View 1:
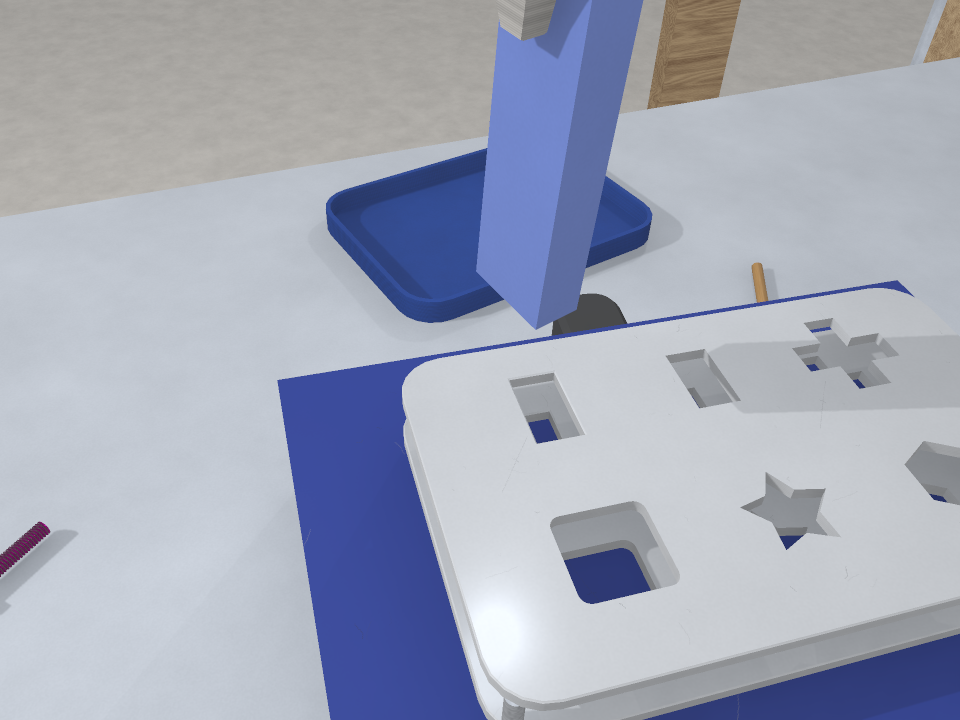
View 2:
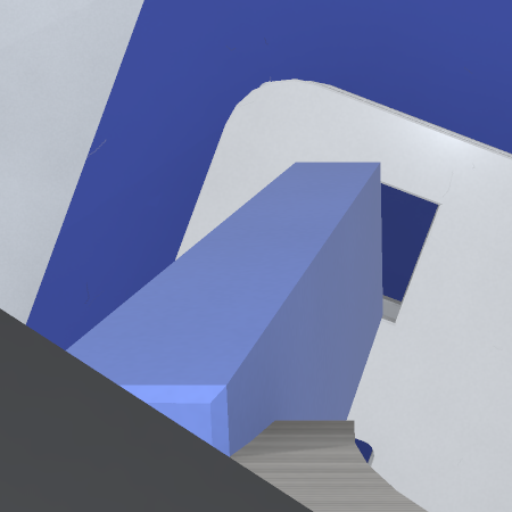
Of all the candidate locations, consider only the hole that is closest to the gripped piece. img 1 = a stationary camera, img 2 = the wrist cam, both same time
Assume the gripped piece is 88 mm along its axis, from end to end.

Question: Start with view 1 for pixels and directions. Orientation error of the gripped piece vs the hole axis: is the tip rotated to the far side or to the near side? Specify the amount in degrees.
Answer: far side, 6°

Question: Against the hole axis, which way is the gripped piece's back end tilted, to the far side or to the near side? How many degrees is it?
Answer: near side, 6°

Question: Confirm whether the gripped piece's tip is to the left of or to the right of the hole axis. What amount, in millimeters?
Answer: left, 8.8 mm

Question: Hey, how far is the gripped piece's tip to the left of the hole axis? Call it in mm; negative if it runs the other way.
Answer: 8.8

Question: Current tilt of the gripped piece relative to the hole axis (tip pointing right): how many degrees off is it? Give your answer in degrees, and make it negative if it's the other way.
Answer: -3

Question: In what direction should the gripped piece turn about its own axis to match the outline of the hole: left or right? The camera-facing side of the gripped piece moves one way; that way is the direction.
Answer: left

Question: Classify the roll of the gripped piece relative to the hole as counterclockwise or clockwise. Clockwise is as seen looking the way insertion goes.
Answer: counterclockwise

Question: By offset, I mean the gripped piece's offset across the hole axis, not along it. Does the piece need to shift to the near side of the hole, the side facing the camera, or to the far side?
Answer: near

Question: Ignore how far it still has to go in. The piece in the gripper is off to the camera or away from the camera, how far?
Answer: Away from the camera, 3.6 mm.

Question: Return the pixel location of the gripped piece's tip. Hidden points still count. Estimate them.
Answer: (525, 292)

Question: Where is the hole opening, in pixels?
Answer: (546, 405)

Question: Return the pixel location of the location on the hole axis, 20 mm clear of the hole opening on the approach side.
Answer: (552, 353)

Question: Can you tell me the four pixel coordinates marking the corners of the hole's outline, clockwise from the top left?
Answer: (509, 379), (554, 371), (585, 433), (537, 442)

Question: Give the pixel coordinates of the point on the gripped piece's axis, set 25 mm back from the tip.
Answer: (536, 217)

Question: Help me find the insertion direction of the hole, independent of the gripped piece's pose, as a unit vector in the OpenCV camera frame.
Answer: [-0.03, 0.74, 0.67]

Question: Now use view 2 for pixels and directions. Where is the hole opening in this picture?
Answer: (384, 252)

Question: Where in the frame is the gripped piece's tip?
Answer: (340, 237)

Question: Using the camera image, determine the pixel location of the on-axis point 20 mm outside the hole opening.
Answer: (375, 271)

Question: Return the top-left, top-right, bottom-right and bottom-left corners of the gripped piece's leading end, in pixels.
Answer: (302, 166), (375, 166), (378, 307), (306, 307)

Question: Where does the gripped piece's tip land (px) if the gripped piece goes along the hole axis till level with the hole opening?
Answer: (365, 210)

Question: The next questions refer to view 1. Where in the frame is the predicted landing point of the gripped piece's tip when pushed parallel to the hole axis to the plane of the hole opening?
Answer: (516, 393)
